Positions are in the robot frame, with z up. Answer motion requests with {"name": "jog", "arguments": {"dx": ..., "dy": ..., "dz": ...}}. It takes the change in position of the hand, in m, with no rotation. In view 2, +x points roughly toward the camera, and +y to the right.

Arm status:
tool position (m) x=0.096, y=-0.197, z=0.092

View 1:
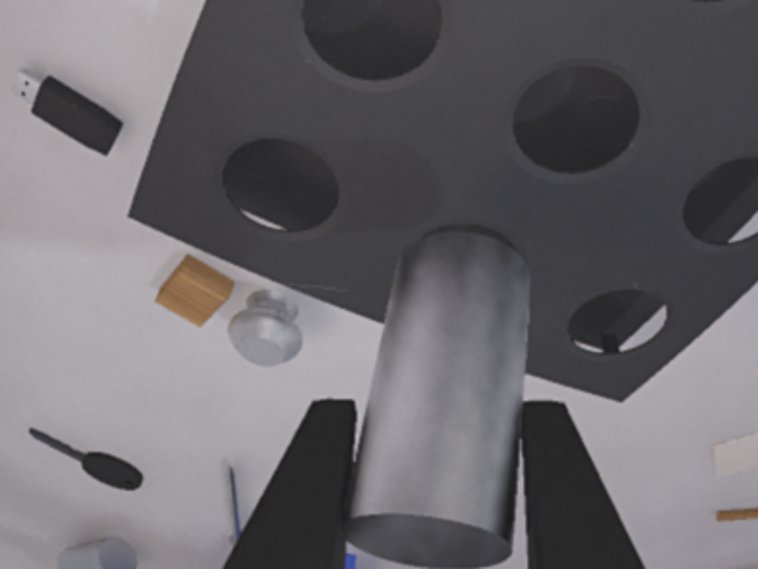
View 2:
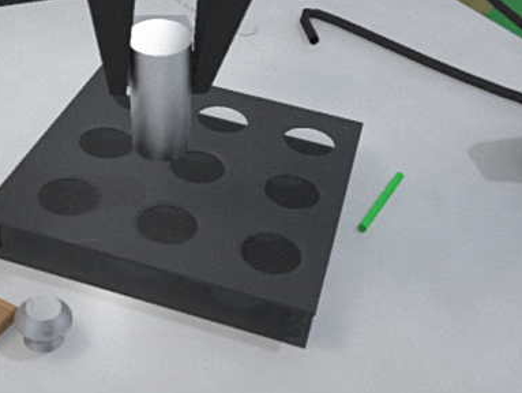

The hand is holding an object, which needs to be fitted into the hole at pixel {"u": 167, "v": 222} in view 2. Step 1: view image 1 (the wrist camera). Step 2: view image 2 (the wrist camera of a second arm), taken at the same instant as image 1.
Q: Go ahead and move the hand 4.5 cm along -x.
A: {"name": "jog", "arguments": {"dx": -0.045, "dy": 0.000, "dz": 0.000}}
